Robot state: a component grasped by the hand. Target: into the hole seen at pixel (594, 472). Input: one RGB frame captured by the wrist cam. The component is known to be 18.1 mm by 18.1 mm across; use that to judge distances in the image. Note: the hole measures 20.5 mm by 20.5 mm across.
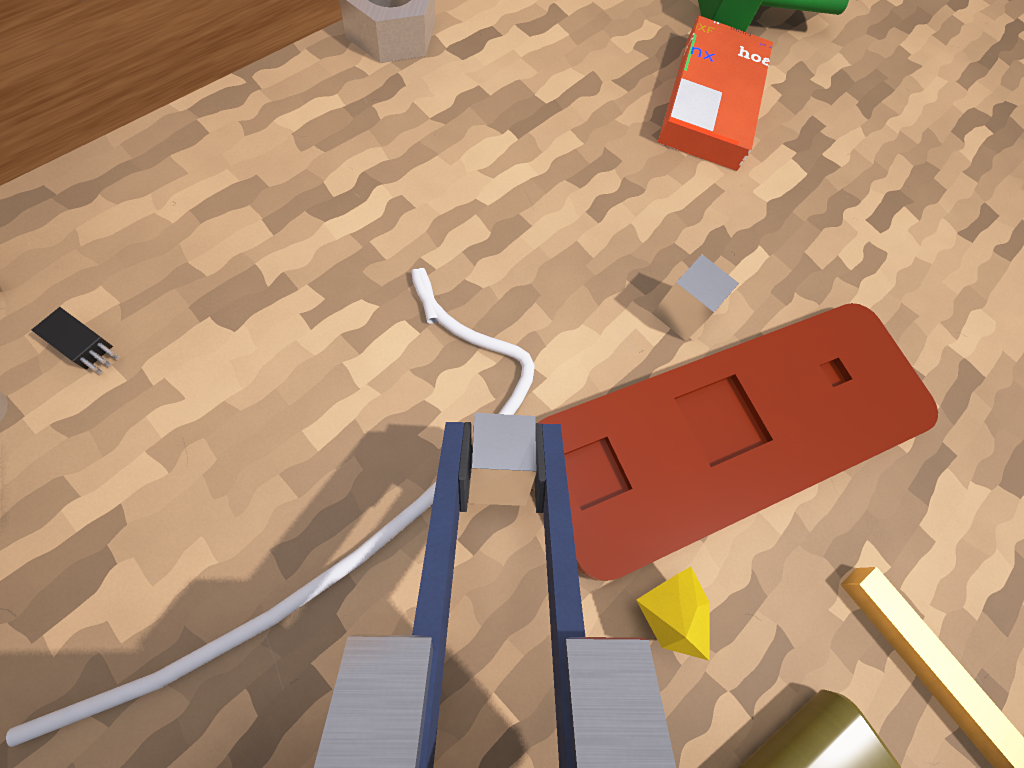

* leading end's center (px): (497, 478)
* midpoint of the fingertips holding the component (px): (502, 438)
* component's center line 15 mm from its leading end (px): (501, 457)
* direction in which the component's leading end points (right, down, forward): [-0.11, 0.56, 0.82]
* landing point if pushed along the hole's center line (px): (494, 484)
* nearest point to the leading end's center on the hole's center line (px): (603, 465)
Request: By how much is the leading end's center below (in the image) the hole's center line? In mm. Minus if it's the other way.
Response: +5.1
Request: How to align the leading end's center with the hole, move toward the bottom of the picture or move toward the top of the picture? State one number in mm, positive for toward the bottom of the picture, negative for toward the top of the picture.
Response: -5.1
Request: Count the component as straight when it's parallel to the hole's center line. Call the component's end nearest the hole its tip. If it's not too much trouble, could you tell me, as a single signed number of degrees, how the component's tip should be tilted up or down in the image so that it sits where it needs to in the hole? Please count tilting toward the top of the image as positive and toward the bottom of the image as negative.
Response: +13.9°
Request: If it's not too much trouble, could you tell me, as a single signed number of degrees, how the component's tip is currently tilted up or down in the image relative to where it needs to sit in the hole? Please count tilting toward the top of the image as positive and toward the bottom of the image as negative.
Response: -13.9°
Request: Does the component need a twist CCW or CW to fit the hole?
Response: It needs a 24.7° twist CCW.
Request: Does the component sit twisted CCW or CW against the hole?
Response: It sits twisted 24.7° CW.
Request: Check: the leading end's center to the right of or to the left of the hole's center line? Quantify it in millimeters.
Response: 35.7 mm left
